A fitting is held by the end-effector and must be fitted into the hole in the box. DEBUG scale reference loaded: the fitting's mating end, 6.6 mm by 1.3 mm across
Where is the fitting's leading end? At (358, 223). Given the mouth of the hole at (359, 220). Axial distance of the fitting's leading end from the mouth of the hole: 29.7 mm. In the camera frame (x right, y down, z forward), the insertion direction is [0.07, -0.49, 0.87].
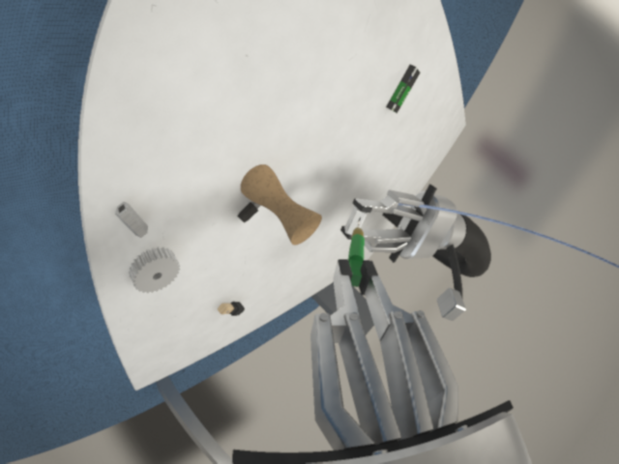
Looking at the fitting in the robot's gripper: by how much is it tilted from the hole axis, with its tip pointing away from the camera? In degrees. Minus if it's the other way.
5
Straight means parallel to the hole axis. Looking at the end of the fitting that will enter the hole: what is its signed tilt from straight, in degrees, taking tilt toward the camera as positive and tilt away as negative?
-5°
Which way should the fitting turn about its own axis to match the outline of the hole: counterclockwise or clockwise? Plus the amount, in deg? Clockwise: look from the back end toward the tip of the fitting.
Hard to tell from this view: probably between 19° clockwise and 25° counterclockwise. A closer look or another angle would help.
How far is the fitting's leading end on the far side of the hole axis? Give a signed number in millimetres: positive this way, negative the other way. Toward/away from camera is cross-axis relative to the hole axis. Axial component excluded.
-11.4
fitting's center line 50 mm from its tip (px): (356, 249)
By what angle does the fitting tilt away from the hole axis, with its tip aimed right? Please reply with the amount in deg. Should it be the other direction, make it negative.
7
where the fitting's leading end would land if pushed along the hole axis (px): (355, 211)
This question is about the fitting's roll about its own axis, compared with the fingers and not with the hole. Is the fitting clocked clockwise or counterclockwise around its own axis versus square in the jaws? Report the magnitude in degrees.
Unclear from this view: somewhere between 37° clockwise and 7° counterclockwise. I'd look again from closer, or from another side.
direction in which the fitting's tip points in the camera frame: [0.21, -0.44, 0.87]
